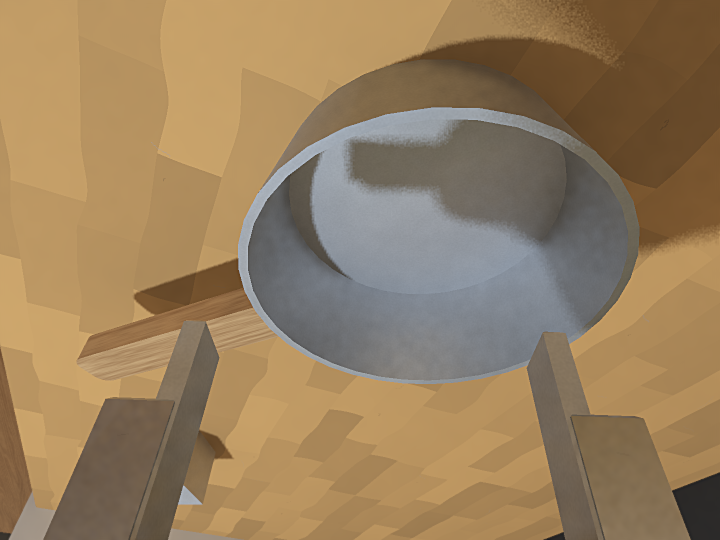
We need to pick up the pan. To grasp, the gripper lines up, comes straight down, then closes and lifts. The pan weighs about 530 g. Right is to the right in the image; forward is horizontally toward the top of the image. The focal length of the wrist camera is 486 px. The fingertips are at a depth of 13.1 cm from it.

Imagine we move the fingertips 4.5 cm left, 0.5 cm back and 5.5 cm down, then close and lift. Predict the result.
It swings in the fingers, since they grip too far from its center of mass.

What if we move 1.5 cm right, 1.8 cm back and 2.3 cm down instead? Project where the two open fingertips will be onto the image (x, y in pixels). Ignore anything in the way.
[287, 315] and [550, 323]

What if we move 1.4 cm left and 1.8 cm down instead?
[183, 286] and [474, 295]
